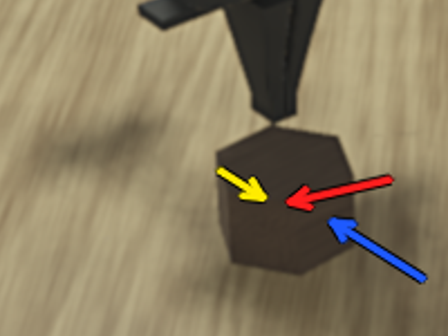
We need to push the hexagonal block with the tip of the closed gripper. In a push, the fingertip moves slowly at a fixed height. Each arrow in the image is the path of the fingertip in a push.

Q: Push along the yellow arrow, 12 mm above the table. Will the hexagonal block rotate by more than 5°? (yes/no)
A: no
